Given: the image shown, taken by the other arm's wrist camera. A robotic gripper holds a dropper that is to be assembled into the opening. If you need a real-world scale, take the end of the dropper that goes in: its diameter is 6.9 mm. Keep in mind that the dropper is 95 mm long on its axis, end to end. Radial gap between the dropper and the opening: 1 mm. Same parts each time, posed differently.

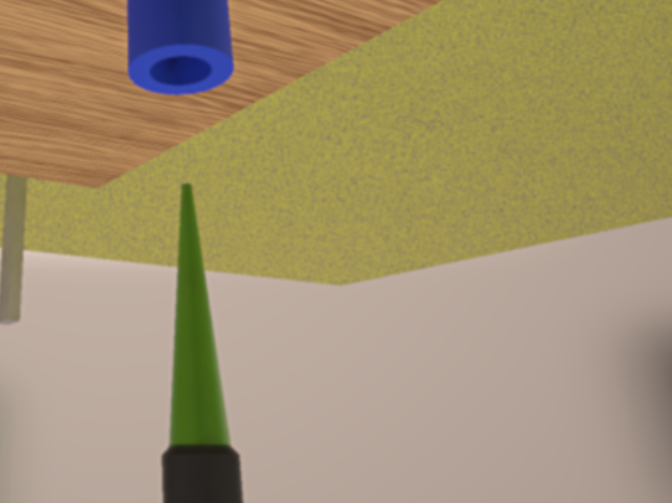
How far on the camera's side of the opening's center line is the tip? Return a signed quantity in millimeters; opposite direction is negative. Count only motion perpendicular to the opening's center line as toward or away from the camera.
0.0
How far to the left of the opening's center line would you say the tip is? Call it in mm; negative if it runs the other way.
0.0

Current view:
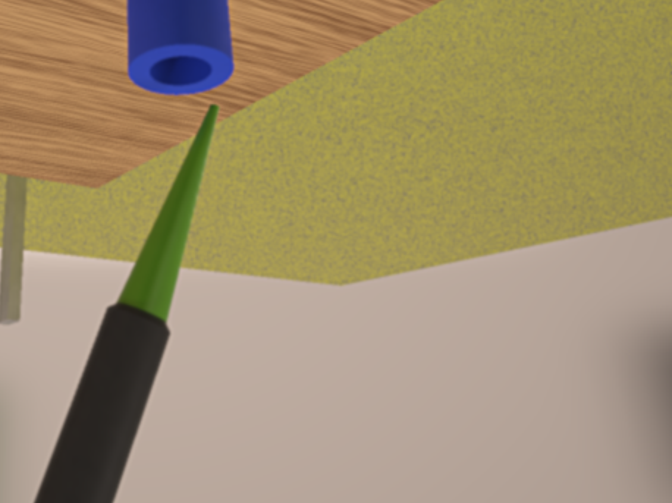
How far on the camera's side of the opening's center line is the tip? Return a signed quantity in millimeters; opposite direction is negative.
-4.2
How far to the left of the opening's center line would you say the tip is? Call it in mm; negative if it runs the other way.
-4.5

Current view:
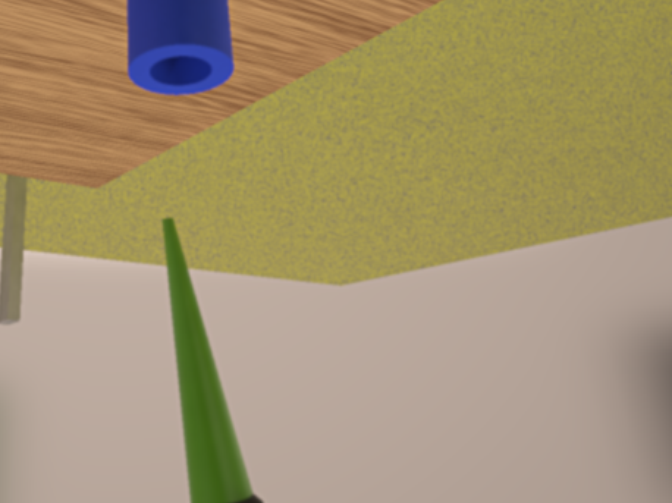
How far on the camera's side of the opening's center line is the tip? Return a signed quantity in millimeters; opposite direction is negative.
4.5
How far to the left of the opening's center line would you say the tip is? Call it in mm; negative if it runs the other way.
2.6

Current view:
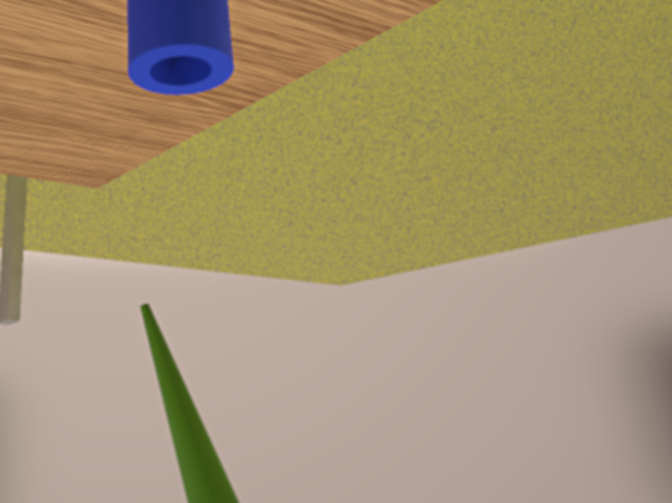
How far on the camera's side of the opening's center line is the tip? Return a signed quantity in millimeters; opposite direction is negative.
-17.0
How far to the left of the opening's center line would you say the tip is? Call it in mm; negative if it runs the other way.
6.3

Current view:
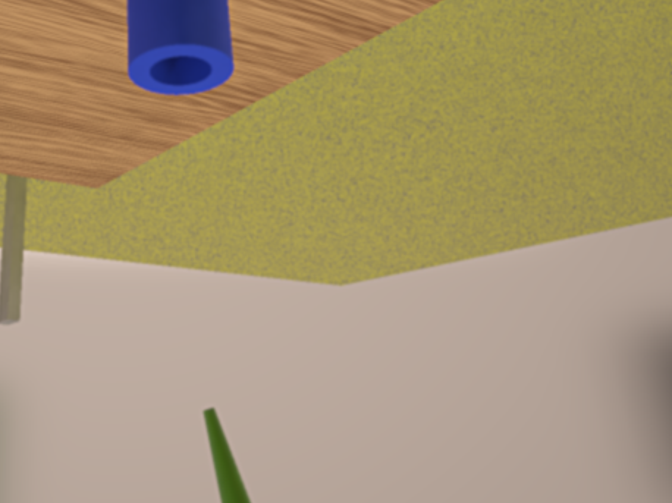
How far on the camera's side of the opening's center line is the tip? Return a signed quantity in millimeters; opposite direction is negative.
-1.5
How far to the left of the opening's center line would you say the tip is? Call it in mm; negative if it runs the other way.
-1.2

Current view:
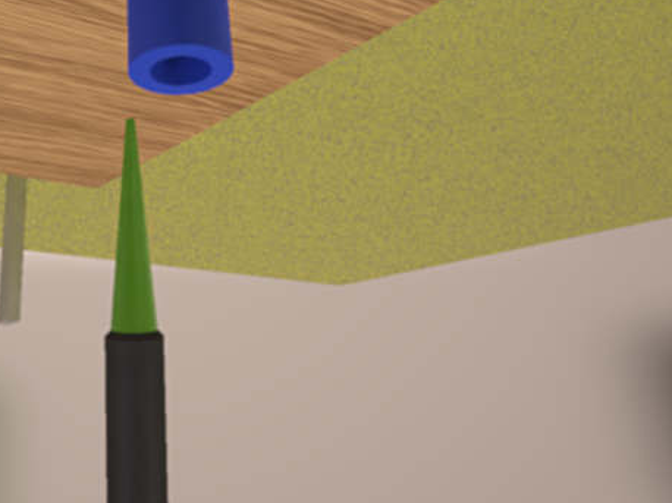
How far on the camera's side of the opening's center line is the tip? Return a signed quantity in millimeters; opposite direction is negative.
-9.5
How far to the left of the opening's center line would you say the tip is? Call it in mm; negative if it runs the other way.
7.6

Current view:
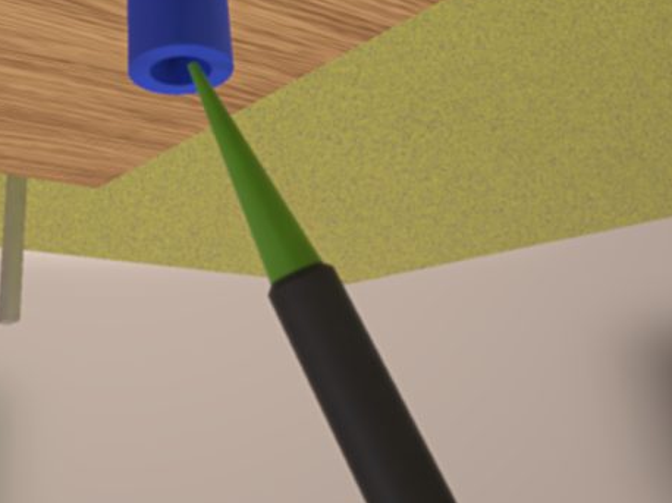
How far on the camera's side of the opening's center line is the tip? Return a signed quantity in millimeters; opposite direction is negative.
3.1
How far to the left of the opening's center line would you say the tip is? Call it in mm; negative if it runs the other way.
-1.7

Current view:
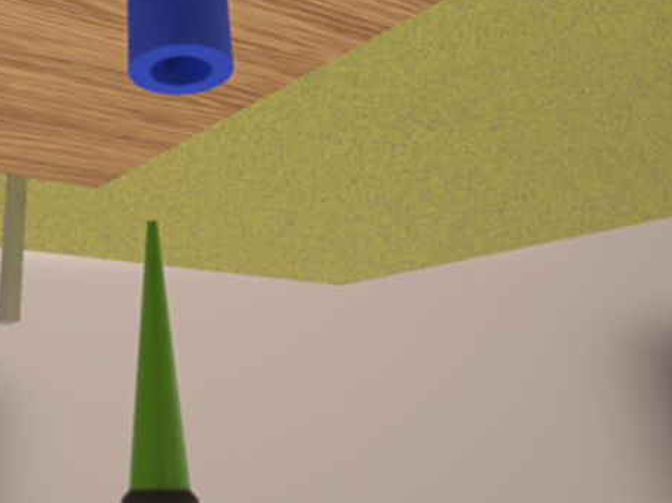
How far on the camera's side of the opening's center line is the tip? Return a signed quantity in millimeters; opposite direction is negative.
-1.9
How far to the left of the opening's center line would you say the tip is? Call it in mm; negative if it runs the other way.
4.7
